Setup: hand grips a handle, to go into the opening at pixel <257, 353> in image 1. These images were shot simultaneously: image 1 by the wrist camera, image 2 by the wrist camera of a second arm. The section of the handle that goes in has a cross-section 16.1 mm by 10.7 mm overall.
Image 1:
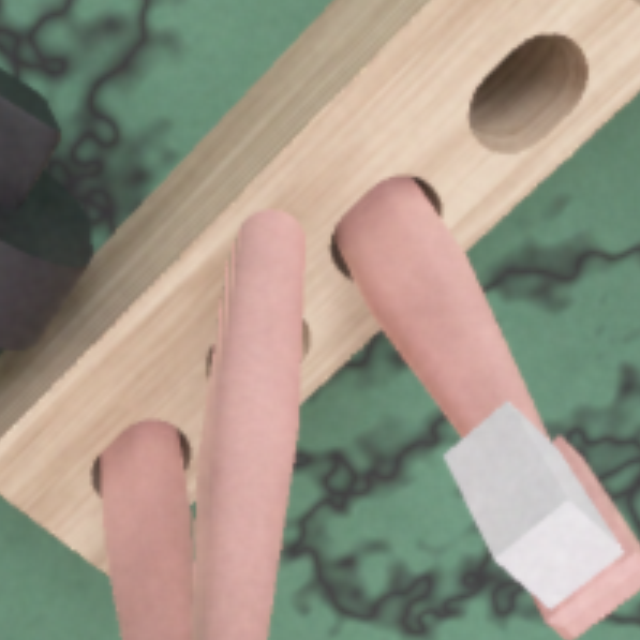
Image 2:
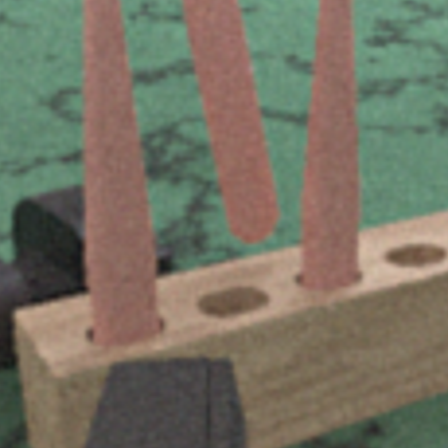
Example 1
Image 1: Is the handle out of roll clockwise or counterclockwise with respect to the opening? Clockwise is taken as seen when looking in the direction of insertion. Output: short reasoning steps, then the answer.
Across its leading end, its midline runs from (246, 242) to (285, 254)
Matched to the opening, that would run from (251, 234) to (279, 262)
So it's rolled about 28° counterclockwise
Answer: counterclockwise
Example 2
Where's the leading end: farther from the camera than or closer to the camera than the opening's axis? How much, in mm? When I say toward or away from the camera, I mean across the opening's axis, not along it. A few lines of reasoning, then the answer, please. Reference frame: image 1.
Image 1: leading end at (265, 248), opening at (257, 353)
Image 2: leading end at (257, 235), opening at (233, 301)
Let g be the gap along the axis, d the offset away from image 1's camera, and s the offset to the right in image 1
s ≈ 6.5 mm
In image 1 it looks -15.3 mm out along the axis: 0.43 g + 0.9 d - 0.03 s = -15.3
In image 2 it looks 17.8 mm out along the axis: 0.88 g - 0.47 d - 0.01 s = 17.8
Solving: g = 9.0 mm, d = -21.1 mm
Answer: closer, 21.1 mm
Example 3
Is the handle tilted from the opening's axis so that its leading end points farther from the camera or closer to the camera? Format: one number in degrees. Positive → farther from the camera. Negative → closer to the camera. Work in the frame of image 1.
0
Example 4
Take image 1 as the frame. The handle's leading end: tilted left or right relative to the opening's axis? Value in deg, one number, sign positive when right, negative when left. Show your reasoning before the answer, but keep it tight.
Leading end at (265, 248)
50 mm back along its center line: (250, 409)
If it were straight, that would be at (316, 387)
The difference has a component of 69.0 px left
At about 7.97 px/mm, that's 69.0 / 7.97 = 8.7 mm
Its rear end leans asin(8.7 / 50) = 10° that way, so its leading end points right
Answer: +10
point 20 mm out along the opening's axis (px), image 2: (231, 230)
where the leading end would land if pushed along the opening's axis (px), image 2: (257, 265)
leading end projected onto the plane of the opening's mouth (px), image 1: (258, 228)
